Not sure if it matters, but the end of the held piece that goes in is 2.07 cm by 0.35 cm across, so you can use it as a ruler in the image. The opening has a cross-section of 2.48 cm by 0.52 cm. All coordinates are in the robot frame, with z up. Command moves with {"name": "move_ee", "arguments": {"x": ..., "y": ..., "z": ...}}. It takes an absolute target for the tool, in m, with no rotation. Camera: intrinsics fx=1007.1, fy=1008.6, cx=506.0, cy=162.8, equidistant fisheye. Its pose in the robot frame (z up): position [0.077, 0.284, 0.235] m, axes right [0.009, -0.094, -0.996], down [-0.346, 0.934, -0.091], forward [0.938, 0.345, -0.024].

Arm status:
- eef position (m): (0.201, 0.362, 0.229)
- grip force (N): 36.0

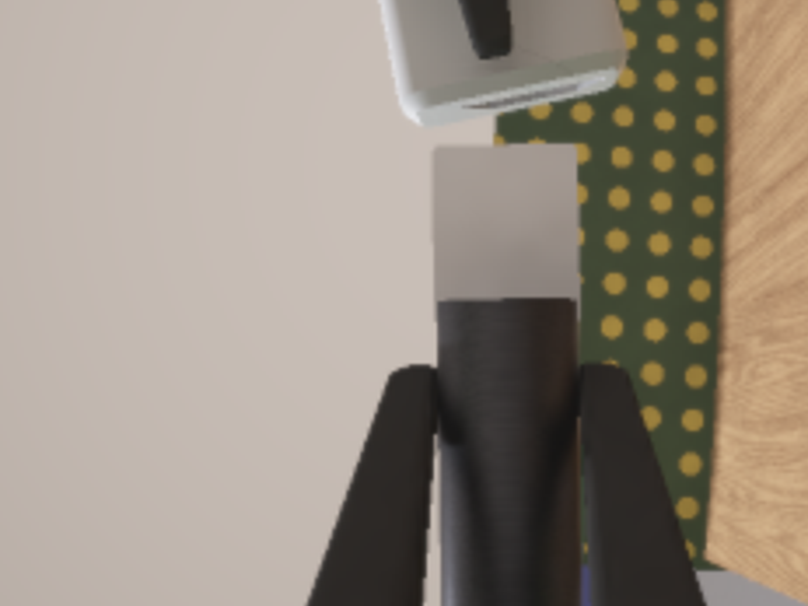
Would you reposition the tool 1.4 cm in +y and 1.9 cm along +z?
{"name": "move_ee", "arguments": {"x": 0.201, "y": 0.376, "z": 0.248}}

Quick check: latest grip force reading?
36.0 N
